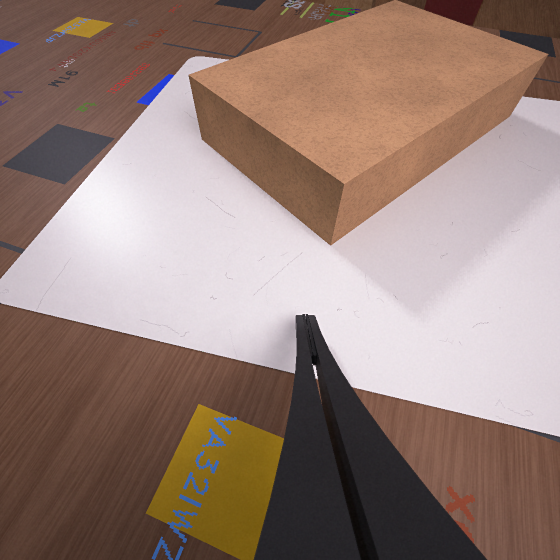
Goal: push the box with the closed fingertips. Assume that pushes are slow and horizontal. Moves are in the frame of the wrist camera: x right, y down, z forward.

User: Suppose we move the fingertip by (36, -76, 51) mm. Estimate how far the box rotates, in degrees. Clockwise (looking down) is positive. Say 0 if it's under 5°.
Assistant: 0

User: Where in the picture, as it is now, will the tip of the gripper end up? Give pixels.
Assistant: (356, 186)
